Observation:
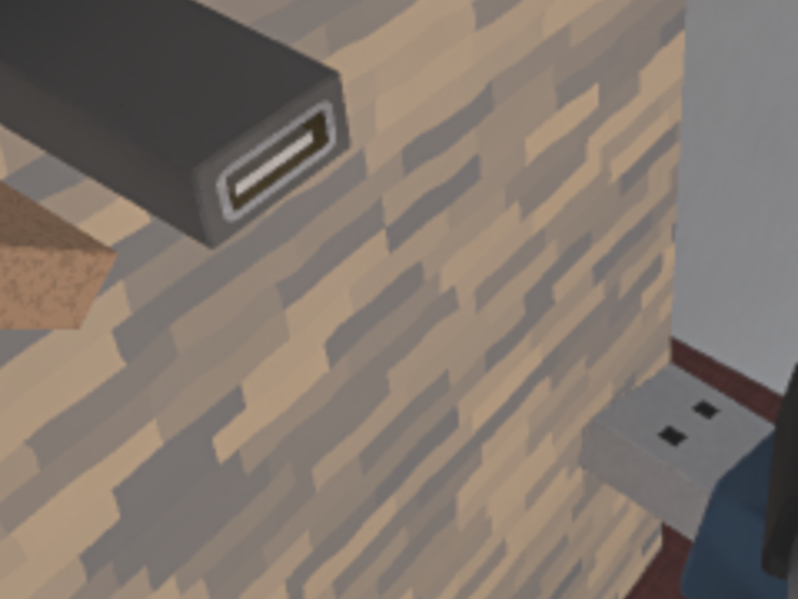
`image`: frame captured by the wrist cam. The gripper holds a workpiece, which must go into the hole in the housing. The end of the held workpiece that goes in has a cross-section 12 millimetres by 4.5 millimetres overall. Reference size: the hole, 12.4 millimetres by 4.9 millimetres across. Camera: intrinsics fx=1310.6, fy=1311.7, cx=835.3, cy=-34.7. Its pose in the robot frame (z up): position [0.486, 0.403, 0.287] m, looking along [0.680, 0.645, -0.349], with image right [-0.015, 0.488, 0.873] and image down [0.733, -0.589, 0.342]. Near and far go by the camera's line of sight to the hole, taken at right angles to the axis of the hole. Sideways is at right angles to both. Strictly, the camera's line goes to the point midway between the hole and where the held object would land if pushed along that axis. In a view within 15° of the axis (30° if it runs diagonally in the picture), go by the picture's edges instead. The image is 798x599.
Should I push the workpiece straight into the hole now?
Not yet. Swing the workpiece's rear end 2.6 degrees toward the top of the picture, pivoting on its tip. Twist it 24.1 degrees anticlockwise, as seen from its rear end. Shift the workpiece 4.5 mm toward the top of the picture and 7.6 mm away from the viewer. Then guide it straight in.

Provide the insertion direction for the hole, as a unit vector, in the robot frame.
[0.00, 0.00, -1.00]

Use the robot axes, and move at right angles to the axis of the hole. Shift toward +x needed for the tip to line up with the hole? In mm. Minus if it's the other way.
5.2

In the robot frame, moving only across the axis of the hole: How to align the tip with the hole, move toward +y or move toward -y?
+y

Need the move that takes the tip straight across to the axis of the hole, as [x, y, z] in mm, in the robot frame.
[5.2, 7.1, 0.0]

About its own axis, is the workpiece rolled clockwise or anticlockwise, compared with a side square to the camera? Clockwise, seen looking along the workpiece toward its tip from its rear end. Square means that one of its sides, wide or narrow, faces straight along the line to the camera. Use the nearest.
anticlockwise

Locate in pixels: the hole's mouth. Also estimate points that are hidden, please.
(279, 159)

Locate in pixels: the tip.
(624, 410)

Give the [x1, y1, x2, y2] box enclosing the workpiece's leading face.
[573, 360, 670, 464]

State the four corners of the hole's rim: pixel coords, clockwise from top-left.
(224, 177), (323, 107), (329, 142), (232, 213)

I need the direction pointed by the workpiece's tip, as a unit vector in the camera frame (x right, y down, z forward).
[-0.85, -0.39, 0.35]

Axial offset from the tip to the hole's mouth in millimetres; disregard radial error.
48.4 mm

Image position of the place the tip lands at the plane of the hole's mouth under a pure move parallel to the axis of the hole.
(207, 175)

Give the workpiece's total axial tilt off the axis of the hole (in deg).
2.8 degrees
